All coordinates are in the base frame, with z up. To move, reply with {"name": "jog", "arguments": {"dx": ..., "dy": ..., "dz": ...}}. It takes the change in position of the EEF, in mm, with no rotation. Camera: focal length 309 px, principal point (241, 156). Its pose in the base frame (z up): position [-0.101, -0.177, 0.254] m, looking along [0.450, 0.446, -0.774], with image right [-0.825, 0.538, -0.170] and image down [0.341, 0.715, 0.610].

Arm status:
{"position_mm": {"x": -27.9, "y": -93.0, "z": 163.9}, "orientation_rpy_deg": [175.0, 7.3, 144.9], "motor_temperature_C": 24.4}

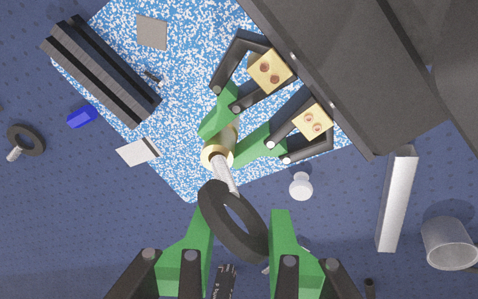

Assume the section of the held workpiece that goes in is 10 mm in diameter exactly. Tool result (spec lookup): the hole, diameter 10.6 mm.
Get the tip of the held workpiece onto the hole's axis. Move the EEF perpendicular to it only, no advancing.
{"name": "jog", "arguments": {"dx": 0.3, "dy": -1.4, "dz": 0.1}}
